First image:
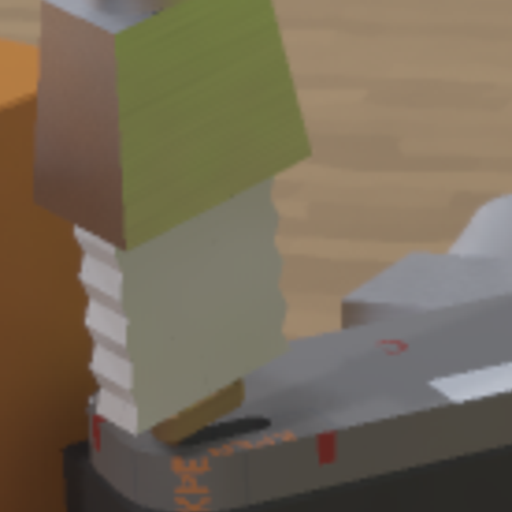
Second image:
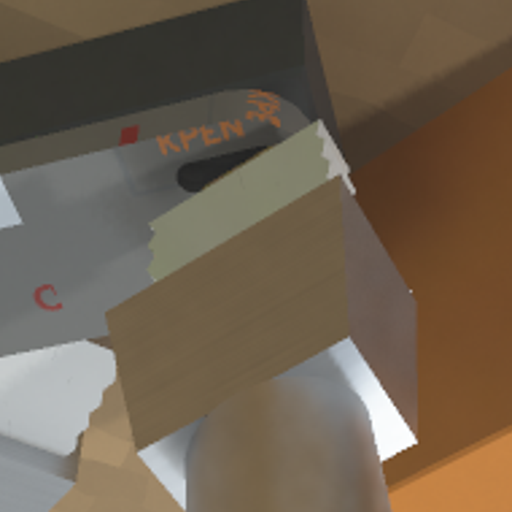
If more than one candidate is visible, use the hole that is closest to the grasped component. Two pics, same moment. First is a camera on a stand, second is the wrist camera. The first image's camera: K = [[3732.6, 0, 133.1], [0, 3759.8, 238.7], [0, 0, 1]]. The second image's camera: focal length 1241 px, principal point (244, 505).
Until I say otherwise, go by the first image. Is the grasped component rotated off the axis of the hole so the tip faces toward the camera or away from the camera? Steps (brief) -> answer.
If it were straight, the grasped component would be seen about 67° from end-on
It's seen about 57° from end-on
Its rear end leans 67 - 57 = 10° toward the camera, so its tip points away from the camera
Answer: Away

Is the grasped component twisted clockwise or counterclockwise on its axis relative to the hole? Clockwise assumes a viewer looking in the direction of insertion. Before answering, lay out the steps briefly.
Across its tip, its midline runs from (158, 440) to (238, 395)
Matched to the hole, that would run from (150, 433) to (246, 401)
So it's rolled about 16° counterclockwise
Answer: Counterclockwise

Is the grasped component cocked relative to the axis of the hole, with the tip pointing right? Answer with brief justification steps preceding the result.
Tip at (198, 417)
50 mm back along its center line: (164, 100)
If it were straight, that would be at (179, 72)
The difference has a component of 16.2 px left
At about 7.51 px/mm, that's 16.2 / 7.51 = 2.2 mm
Its rear end leans asin(2.2 / 50) = 3° that way, so its tip points right
Answer: Yes

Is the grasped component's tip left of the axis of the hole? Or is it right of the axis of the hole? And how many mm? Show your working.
Tip at (198, 417), hole at (217, 431)
Gap along the axis ≈ 2.4 mm
Pushed straight in, it lands at (199, 433)
Its miss has a component of 18.3 px left
Scale that way ≈ 7.19 px/mm
Offset = 18.3 / 7.19 = 2.5 mm
Answer: Left, 2.5 mm
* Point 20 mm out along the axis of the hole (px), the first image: (210, 296)
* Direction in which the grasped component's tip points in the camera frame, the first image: [0.10, 0.86, 0.51]
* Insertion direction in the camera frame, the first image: [0.06, 0.94, 0.34]
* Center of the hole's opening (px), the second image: (228, 169)
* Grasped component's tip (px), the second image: (245, 179)
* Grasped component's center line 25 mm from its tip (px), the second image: (255, 258)
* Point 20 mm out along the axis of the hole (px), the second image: (224, 252)
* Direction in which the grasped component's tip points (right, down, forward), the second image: [-0.05, -0.61, 0.79]
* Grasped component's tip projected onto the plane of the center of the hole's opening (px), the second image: (246, 169)

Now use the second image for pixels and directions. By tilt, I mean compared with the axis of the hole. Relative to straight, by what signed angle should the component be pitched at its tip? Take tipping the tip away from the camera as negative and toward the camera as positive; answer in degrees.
+10°

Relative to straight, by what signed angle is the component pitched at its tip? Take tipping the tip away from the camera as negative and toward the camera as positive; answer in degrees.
-10°
